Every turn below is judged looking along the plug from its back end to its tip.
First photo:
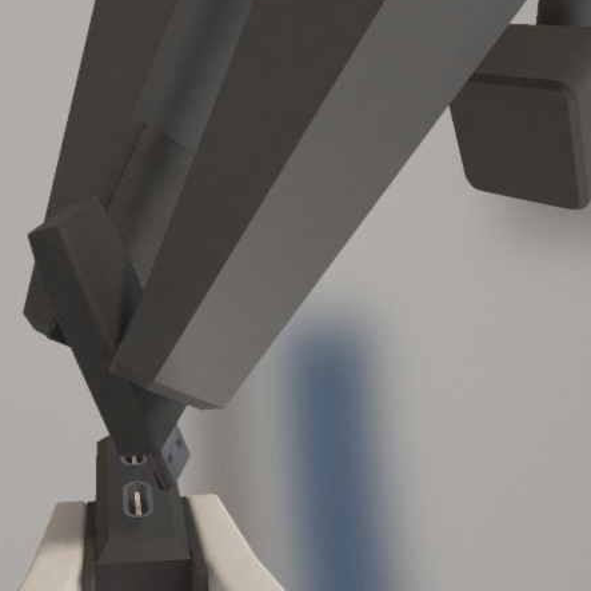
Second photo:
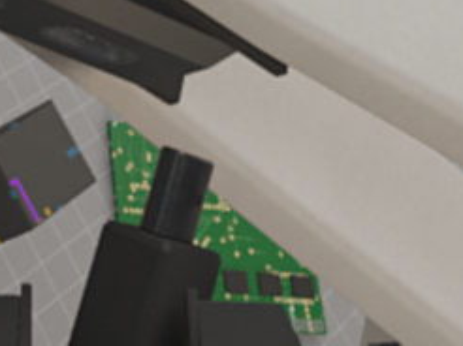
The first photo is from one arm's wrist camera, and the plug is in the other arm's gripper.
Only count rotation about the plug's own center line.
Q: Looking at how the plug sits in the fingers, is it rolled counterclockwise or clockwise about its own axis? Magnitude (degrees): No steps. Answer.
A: 27° counterclockwise
